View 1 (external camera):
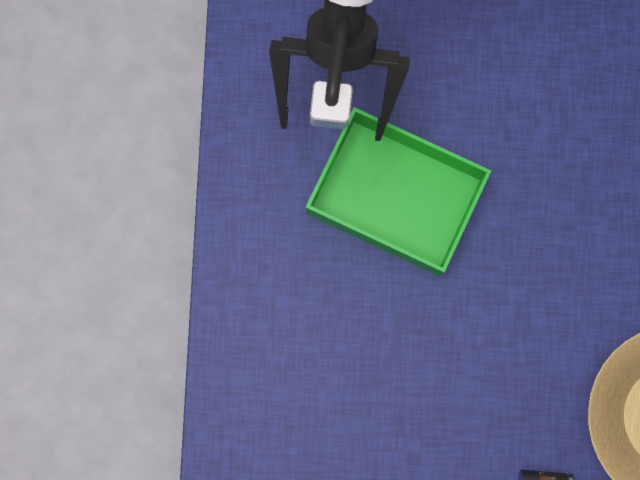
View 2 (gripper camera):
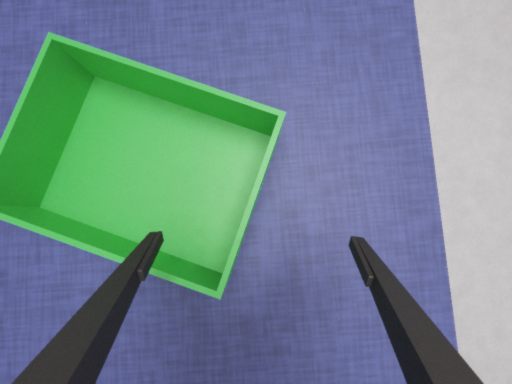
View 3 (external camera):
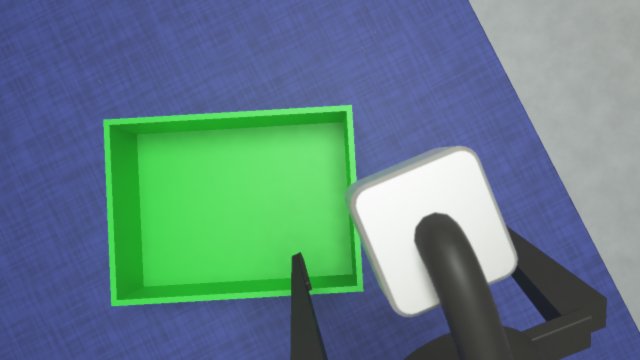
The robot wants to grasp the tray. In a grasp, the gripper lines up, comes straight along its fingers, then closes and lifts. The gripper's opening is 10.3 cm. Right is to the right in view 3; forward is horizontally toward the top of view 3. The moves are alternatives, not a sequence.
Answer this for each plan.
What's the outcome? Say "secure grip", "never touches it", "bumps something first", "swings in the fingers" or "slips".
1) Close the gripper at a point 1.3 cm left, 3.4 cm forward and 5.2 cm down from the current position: secure grip
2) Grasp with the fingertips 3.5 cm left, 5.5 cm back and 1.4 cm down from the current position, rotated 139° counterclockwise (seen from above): never touches it
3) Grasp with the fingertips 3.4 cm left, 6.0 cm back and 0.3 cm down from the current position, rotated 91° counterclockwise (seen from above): never touches it
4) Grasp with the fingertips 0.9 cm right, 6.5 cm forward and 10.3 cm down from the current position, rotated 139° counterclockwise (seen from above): bumps something first
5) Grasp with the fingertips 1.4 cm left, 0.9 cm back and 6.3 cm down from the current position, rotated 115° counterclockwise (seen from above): secure grip
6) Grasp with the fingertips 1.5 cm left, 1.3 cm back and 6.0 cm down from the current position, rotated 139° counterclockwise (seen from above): secure grip
